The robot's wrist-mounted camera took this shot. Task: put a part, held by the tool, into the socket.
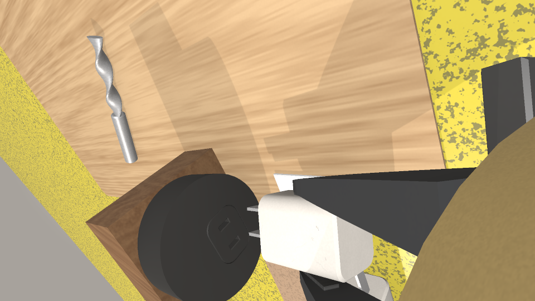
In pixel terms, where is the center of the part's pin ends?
[252, 220]
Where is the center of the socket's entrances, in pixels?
[229, 233]
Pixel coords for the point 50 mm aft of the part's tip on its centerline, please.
[335, 232]
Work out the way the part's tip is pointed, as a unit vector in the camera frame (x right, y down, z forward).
[-0.71, 0.06, 0.71]
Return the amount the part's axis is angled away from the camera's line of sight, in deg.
43°
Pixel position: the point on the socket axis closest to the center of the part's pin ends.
[249, 237]
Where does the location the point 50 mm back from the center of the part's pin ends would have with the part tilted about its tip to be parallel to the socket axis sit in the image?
[338, 229]
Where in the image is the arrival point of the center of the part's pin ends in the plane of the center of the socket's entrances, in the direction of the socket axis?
[232, 217]
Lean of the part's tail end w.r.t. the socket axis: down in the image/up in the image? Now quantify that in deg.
Down, 1°
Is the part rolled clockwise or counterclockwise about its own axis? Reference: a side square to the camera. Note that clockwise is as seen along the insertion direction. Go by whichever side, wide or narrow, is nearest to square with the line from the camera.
Counterclockwise
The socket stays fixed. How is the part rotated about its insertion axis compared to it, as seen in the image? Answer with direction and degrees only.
clockwise 29 degrees
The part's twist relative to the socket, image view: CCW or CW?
CW
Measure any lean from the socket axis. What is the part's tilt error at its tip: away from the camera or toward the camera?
The tip is off by 2° away from the camera.
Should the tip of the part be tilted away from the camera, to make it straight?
No
